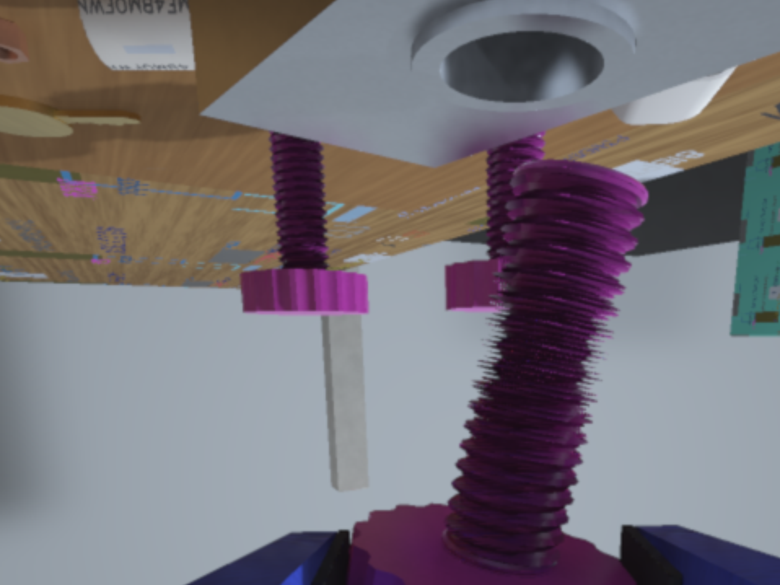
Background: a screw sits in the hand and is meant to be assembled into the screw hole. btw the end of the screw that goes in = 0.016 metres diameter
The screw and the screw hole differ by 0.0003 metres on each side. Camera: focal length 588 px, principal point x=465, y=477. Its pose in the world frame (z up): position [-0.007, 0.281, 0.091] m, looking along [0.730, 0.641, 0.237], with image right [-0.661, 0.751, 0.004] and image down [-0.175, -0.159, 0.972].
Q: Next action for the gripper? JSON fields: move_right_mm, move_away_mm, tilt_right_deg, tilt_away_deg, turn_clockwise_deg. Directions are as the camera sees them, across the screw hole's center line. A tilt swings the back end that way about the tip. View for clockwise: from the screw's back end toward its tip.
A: {"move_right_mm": -6.7, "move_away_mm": -5.4, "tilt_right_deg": 11, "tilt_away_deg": 2, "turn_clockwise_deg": 0}
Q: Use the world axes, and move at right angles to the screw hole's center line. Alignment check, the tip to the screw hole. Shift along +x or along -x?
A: +x
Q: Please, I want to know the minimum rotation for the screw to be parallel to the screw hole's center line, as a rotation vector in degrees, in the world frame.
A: [-9, -7, 0]
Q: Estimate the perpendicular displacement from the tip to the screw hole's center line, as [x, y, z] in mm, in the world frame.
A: [1.5, -8.5, 0.0]
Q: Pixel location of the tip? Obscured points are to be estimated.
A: x=581, y=182
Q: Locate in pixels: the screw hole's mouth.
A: x=521, y=71
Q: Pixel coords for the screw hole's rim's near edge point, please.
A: x=517, y=31
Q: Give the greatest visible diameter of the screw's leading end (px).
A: 128
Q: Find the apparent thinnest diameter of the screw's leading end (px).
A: 36
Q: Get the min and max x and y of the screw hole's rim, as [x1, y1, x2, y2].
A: [439, 30, 604, 102]
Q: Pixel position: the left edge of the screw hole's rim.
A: x=441, y=76
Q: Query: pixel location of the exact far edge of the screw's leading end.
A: x=577, y=198
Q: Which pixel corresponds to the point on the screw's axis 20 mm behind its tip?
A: x=541, y=358
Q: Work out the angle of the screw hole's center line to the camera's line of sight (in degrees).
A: 69
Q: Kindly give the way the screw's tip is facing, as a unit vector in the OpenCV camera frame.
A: [0.19, -0.95, -0.23]
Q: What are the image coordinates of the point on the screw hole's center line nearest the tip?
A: x=519, y=171
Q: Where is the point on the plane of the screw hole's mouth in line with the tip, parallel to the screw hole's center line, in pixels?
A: x=584, y=88
